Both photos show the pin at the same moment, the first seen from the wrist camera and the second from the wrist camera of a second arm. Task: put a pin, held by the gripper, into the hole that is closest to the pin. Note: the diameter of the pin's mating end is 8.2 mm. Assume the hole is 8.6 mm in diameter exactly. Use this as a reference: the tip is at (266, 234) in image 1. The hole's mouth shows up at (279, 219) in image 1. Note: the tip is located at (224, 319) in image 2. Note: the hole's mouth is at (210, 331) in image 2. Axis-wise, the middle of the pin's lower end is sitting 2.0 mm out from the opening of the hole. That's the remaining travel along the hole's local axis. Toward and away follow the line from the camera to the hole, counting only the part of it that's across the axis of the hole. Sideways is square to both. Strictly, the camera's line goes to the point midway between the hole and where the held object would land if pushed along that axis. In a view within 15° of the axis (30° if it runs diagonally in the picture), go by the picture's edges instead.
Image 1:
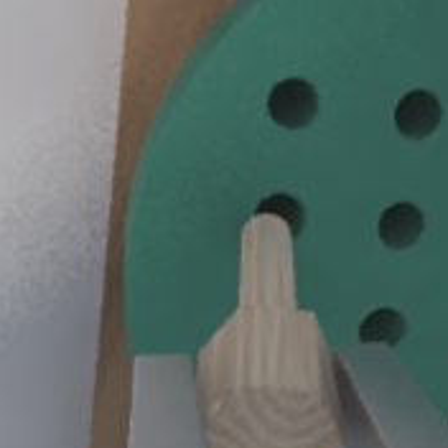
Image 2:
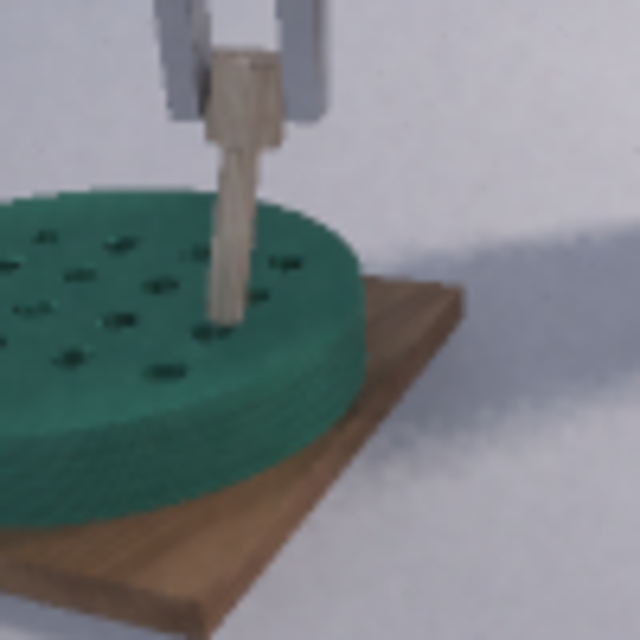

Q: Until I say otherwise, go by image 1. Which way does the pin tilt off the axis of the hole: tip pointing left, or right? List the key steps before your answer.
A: Tip at (266, 234)
50 mm back along its center line: (268, 407)
If it were straight, that would be at (334, 369)
The difference has a component of 77.0 px left
At about 8.62 px/mm, that's 77.0 / 8.62 = 8.9 mm
Its tail end leans asin(8.9 / 50) = 10° that way, so its tip points right
=> Right
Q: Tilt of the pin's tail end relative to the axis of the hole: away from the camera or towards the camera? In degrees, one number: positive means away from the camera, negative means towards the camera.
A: 1
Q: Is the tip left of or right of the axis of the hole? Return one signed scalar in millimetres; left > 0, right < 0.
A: 3.2
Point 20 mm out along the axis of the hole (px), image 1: (303, 259)
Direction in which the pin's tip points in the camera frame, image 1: [0.17, -0.29, 0.94]
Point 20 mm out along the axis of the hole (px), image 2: (201, 242)
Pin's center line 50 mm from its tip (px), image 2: (247, 87)
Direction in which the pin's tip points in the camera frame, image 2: [-0.10, 0.94, 0.33]
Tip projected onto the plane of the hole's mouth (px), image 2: (224, 328)
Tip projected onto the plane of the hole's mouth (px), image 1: (264, 230)
